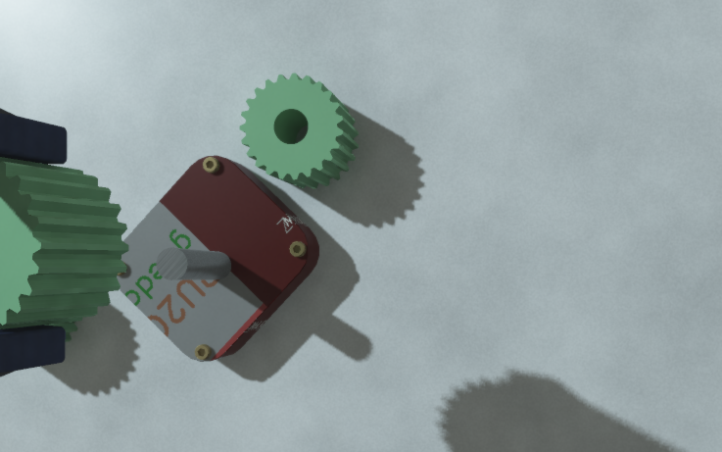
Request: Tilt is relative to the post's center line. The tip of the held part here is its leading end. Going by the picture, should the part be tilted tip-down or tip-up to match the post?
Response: tip-down
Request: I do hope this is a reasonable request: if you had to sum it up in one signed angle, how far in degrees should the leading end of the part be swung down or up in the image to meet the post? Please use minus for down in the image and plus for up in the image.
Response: -2°
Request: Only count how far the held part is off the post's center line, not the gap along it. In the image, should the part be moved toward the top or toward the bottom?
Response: Bottom
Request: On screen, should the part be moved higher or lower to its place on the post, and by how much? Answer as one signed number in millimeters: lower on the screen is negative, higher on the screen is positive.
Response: -3 mm
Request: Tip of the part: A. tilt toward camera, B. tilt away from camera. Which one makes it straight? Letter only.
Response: B
